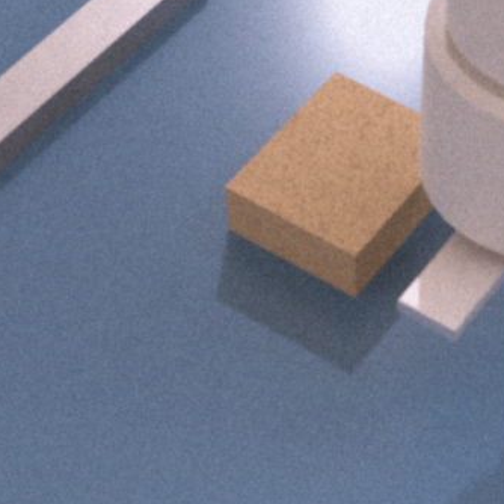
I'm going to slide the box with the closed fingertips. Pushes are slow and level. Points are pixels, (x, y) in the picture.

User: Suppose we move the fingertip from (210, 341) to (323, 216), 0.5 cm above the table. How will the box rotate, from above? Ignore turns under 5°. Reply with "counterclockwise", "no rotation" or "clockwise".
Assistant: no rotation
